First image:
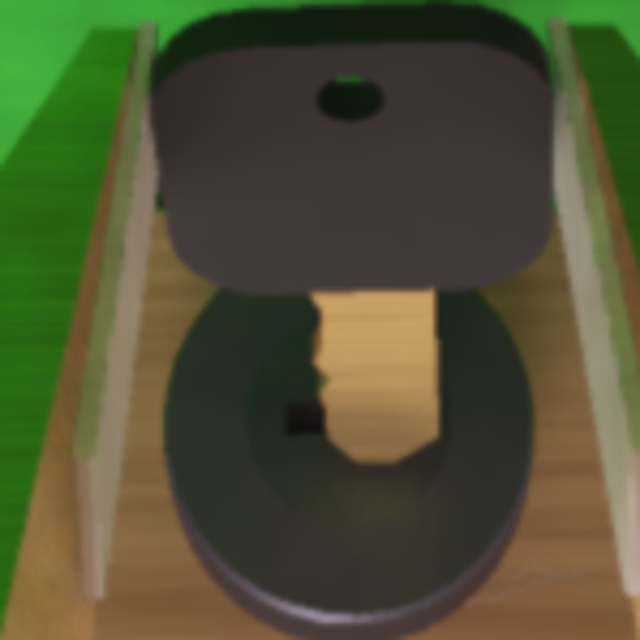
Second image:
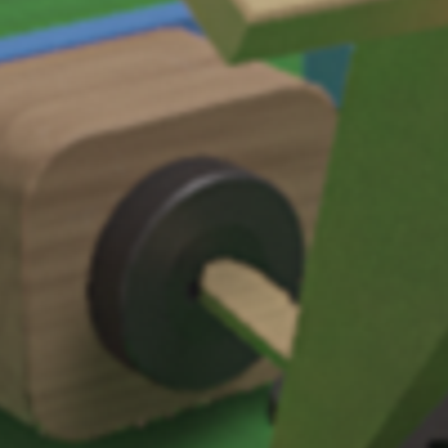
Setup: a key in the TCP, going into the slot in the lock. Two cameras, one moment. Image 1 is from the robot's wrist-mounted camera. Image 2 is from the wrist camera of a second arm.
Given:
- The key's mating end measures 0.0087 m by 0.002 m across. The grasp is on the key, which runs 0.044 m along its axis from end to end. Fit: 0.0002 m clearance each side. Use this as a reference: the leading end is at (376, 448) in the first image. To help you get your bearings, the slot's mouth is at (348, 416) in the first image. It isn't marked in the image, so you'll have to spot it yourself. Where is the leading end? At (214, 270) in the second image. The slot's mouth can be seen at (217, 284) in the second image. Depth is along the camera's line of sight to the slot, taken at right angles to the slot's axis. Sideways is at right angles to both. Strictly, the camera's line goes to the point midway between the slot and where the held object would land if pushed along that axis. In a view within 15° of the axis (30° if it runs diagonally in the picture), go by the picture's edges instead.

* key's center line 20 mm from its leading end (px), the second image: (326, 364)
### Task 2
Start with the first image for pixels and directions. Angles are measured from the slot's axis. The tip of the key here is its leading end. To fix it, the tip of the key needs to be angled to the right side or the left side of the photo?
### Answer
It needs to be angled to the left side.
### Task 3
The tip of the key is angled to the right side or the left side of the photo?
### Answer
It is angled to the right side.
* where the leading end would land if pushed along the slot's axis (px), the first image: (376, 456)
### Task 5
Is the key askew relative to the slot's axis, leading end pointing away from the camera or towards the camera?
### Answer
towards
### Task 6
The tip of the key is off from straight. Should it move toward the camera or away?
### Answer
away
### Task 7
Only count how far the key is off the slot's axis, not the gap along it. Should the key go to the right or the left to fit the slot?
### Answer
It should go to the left.
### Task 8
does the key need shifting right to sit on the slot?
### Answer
no
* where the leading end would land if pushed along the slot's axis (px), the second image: (204, 264)
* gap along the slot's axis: 2.0 mm
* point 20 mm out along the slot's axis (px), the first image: (348, 314)
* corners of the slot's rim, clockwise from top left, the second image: (185, 283), (248, 265), (248, 284), (185, 303)
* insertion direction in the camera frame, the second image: [-0.64, -0.26, 0.72]
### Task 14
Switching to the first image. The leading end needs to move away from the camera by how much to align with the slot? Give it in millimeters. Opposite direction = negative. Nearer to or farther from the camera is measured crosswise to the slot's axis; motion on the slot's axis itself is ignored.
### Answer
2.7
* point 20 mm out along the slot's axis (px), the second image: (326, 341)
